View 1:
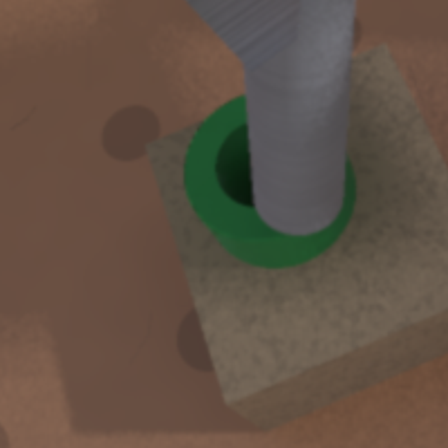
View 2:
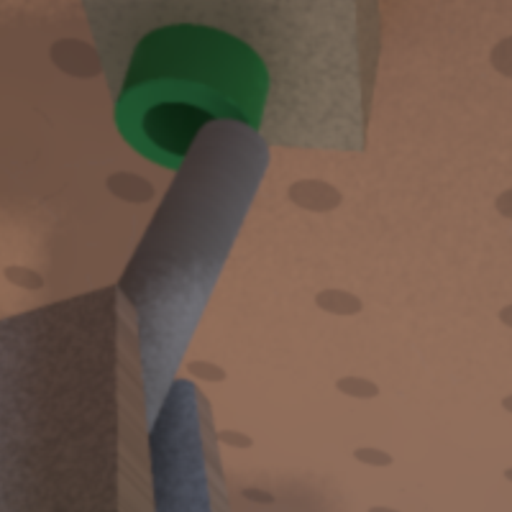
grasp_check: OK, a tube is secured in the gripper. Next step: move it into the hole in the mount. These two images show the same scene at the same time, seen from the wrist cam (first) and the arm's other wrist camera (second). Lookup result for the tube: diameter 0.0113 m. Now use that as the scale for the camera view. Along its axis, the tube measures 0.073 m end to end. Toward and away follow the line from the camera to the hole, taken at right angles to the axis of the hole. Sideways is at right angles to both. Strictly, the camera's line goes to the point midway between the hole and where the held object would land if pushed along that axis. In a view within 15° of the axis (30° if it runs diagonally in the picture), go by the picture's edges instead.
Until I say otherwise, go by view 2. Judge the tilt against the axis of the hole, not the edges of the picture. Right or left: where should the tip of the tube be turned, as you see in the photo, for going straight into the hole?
left

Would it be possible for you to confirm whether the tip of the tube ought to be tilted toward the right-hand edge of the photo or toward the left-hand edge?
It ought to be tilted toward the left-hand edge.

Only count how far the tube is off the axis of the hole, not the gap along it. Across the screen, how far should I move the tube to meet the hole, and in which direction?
7.8 mm to the left

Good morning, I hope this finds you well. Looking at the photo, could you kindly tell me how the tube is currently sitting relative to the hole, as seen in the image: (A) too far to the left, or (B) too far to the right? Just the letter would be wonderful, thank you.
B

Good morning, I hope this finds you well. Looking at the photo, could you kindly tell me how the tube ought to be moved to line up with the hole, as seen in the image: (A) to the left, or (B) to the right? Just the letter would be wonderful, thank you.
A

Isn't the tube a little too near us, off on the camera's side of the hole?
Yes

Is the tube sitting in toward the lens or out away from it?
in

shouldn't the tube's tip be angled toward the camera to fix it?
yes
